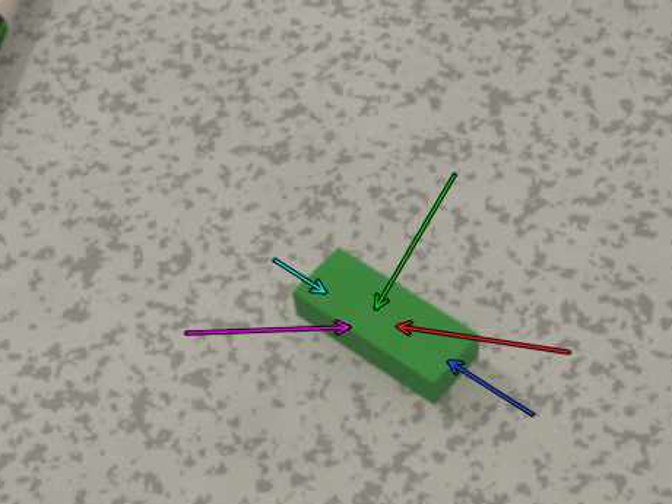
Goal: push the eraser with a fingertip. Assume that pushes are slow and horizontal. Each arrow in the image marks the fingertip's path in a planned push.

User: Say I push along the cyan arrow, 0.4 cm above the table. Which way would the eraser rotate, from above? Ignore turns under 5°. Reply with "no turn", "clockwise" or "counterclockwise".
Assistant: no turn
